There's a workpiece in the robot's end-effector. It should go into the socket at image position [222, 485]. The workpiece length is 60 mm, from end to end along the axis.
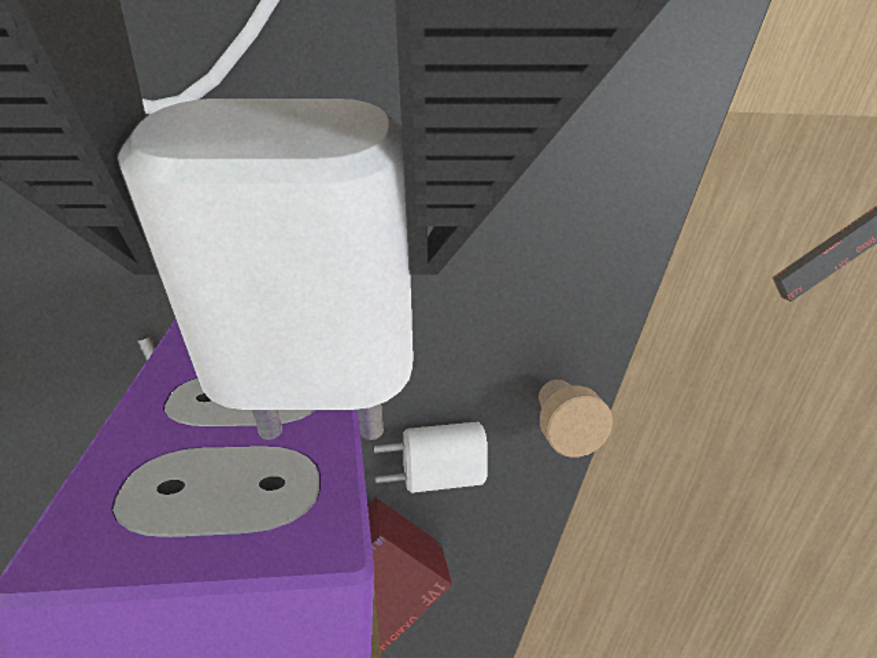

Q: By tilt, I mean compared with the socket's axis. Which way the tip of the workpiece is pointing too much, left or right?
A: It points too much to the right.

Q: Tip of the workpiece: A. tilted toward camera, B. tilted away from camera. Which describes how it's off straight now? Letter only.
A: B

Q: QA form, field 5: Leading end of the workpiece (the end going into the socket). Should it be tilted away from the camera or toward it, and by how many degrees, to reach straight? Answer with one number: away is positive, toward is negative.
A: -21°

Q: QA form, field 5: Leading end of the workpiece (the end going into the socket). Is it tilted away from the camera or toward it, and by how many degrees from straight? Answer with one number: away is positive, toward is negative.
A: 21°

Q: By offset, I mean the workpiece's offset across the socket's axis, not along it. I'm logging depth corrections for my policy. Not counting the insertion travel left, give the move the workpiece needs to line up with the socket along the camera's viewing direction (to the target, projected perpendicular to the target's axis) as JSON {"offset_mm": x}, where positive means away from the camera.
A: {"offset_mm": 6}

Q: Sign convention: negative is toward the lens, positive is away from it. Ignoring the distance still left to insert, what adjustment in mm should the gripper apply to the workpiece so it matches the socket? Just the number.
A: 6

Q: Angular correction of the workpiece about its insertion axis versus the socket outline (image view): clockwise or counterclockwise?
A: counterclockwise

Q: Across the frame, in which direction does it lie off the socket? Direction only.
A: right

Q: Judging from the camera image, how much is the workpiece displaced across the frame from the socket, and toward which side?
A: 19 mm toward the right
